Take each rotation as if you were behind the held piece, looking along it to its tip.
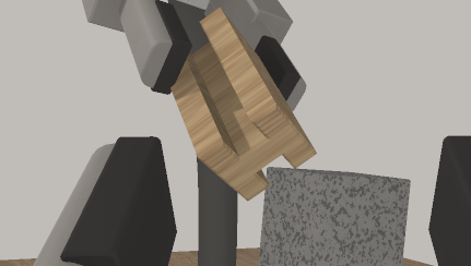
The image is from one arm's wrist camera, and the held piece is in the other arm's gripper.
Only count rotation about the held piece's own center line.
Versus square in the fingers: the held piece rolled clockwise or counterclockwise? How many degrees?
Counterclockwise, 31 deg

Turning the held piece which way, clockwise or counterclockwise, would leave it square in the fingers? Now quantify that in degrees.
Clockwise, 31 deg
